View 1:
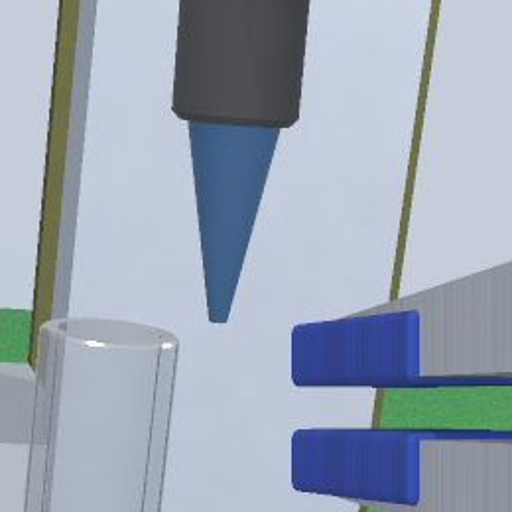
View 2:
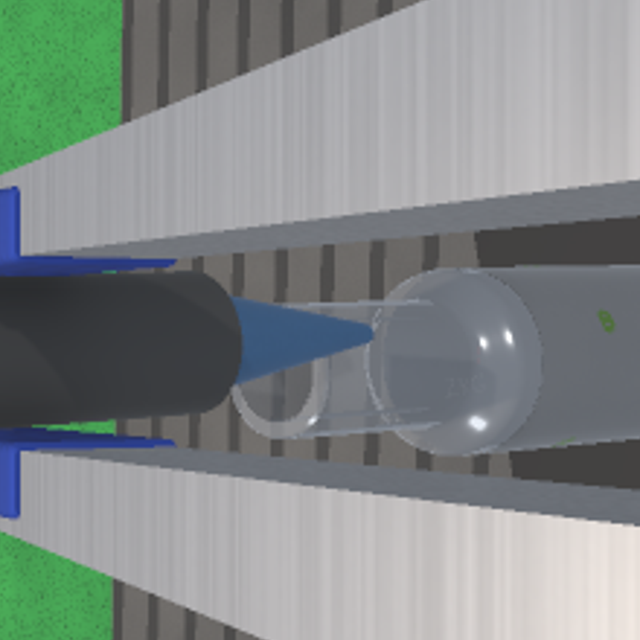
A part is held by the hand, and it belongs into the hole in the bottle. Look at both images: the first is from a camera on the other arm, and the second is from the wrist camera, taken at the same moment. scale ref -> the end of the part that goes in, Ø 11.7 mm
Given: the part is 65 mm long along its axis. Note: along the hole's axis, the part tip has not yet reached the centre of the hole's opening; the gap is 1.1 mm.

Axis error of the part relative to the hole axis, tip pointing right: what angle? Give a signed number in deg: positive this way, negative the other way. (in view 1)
2

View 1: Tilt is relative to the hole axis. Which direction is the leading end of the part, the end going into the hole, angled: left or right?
right

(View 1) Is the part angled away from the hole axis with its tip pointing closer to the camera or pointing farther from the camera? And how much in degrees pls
Farther, 1°

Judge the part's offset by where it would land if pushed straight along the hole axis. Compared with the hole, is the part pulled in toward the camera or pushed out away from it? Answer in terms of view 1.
Pushed out
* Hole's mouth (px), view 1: (110, 331)
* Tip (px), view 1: (217, 321)
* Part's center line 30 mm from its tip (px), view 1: (237, 83)
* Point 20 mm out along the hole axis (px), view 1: (126, 166)
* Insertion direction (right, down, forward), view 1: [-0.11, 0.97, 0.23]
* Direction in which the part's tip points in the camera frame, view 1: [-0.08, 0.97, 0.24]
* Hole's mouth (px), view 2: (274, 372)
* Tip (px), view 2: (366, 333)
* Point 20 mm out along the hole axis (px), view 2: (152, 379)
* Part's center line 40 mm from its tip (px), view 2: (89, 347)
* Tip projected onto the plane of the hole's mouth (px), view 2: (372, 333)
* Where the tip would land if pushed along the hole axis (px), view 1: (216, 329)

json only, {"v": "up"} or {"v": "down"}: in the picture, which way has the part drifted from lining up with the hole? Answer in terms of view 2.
{"v": "up"}
